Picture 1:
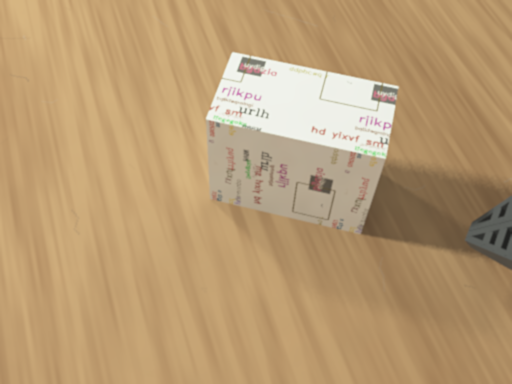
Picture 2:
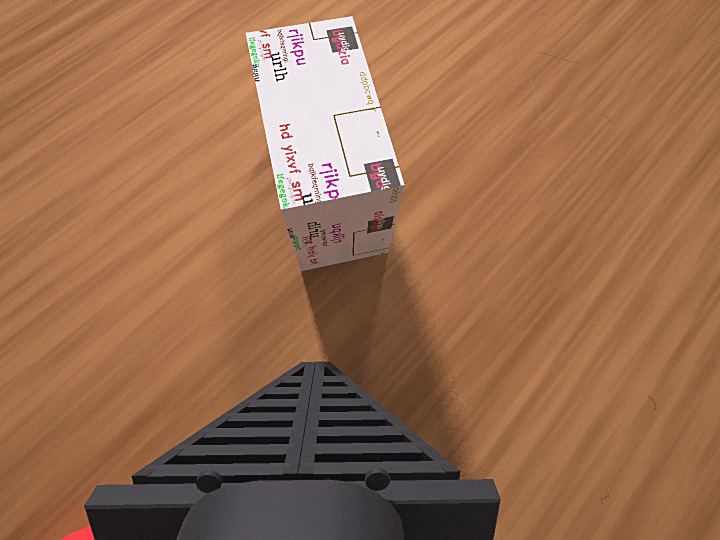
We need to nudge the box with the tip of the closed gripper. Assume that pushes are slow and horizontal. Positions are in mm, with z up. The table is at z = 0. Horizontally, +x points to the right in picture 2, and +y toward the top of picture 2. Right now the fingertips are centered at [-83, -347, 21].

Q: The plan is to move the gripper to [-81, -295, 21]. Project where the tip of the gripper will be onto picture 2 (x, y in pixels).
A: [324, 227]

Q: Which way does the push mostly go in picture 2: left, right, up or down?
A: up

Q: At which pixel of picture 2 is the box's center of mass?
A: [324, 154]

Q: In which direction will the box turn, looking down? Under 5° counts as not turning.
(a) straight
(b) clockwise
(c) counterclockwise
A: a

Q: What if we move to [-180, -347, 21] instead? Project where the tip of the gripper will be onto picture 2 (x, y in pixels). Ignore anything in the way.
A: [23, 366]

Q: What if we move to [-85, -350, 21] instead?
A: [307, 375]
